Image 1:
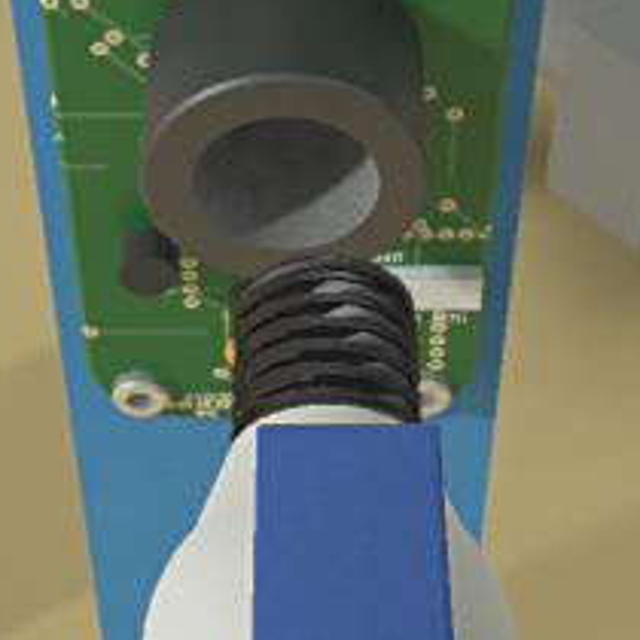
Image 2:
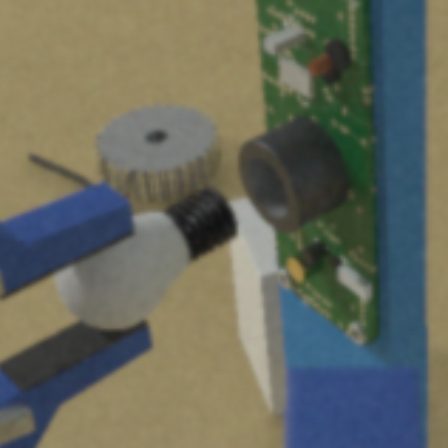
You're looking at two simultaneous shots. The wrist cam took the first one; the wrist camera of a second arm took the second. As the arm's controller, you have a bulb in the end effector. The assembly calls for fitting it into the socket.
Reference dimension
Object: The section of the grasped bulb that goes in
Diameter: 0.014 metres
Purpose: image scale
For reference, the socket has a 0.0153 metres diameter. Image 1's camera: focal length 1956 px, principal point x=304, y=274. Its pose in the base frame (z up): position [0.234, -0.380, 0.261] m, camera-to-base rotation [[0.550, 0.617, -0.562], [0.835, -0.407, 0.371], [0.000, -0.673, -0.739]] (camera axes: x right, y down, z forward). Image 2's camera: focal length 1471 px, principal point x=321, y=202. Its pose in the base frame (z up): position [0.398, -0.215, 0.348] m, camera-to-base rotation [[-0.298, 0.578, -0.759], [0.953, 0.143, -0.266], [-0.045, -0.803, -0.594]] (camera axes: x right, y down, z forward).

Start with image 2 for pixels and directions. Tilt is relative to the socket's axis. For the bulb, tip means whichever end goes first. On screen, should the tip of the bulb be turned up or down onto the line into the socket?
down

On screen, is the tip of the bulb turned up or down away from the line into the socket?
up

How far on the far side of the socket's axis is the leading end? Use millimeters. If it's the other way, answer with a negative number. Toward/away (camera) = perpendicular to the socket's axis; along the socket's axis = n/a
-3.9

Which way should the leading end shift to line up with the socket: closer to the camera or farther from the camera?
Farther

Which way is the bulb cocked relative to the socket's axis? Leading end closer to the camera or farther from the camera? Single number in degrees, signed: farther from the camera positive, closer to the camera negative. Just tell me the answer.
-2

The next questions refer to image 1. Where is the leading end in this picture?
x=325, y=308

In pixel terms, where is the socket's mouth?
x=285, y=185

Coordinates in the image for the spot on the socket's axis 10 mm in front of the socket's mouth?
x=284, y=276

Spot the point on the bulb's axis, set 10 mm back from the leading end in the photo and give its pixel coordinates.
x=326, y=417

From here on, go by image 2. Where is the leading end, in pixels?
x=221, y=212

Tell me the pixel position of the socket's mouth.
x=267, y=187

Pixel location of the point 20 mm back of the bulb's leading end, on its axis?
x=148, y=252

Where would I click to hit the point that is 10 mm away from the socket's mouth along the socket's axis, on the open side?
x=233, y=204

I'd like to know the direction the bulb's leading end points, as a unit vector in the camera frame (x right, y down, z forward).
[0.77, -0.44, 0.46]

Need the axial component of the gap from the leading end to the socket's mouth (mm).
15.4

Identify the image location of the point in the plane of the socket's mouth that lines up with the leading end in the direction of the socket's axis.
x=275, y=185

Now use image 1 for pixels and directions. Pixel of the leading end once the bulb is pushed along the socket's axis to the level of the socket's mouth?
x=323, y=164

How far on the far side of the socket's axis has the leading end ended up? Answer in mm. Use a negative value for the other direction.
-2.4
